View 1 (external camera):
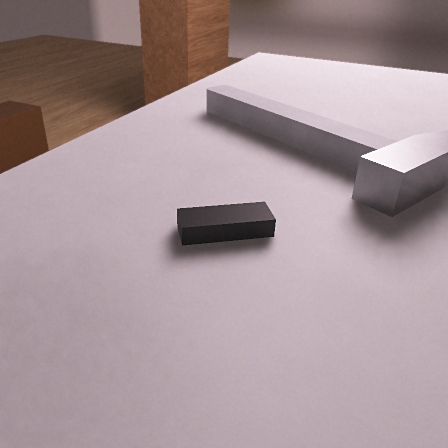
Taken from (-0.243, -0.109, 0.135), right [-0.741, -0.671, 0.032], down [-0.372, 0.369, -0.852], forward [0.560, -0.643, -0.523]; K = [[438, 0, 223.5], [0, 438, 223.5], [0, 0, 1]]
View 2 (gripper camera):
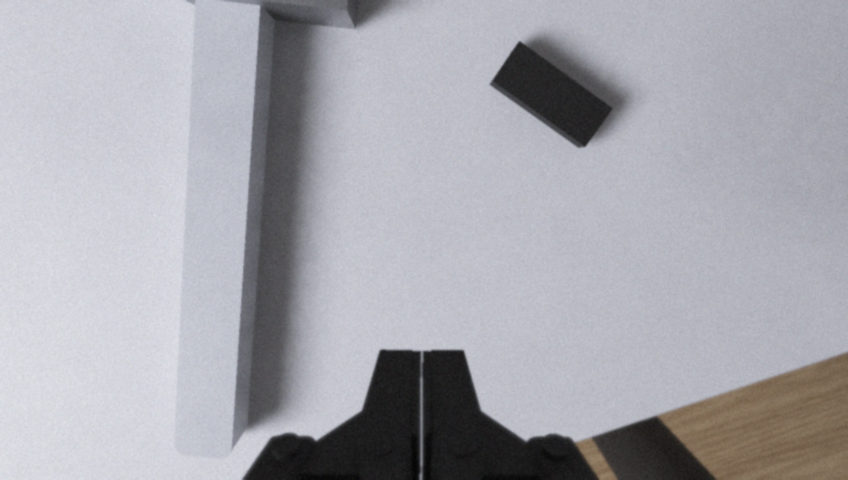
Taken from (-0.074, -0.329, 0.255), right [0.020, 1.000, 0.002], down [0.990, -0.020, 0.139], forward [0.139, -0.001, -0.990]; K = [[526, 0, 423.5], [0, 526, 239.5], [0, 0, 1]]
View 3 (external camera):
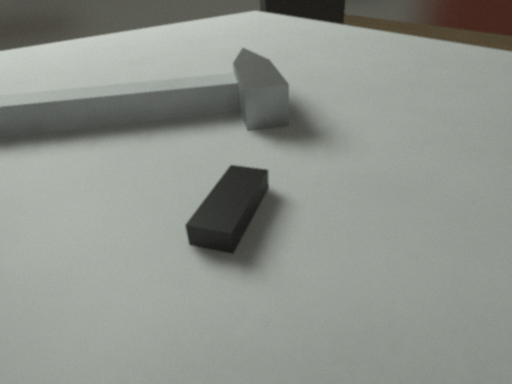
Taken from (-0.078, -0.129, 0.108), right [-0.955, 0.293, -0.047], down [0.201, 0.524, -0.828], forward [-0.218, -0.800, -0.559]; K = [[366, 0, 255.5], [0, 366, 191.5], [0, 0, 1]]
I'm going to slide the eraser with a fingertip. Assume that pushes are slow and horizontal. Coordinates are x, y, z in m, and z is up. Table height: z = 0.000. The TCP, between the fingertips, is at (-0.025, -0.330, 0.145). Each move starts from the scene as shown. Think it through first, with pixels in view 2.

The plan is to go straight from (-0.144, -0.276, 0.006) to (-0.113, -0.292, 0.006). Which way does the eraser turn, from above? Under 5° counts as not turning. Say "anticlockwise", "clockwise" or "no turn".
Center of mass: (549, 96)
Path: (537, 5) to (500, 76)
Looking along the push, its line passes 0.024 m right of the center of mass.
Pushing on the right turns it counterclockwise.
Answer: anticlockwise

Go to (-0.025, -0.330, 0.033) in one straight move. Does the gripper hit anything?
Path of the gripper's tip: (421, 387) to (422, 279)
Height above the table: 0.145 m to 0.033 m
Nothing is in the way.
Answer: No

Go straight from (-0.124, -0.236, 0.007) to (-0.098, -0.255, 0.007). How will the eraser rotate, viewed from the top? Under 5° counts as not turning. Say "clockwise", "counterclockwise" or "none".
Center of mass: (549, 96)
Path: (623, 50) to (582, 108)
Looking along the push, its line passes 0.016 m left of the center of mass.
Pushing on the left turns it clockwise.
Answer: clockwise

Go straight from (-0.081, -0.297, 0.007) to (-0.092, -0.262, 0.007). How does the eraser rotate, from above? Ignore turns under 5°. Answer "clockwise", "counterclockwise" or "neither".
Center of mass: (549, 96)
Path: (489, 147) to (566, 121)
Looking along the push, its line passes 0.014 m right of the center of mass.
Pushing on the right turns it counterclockwise.
Answer: counterclockwise
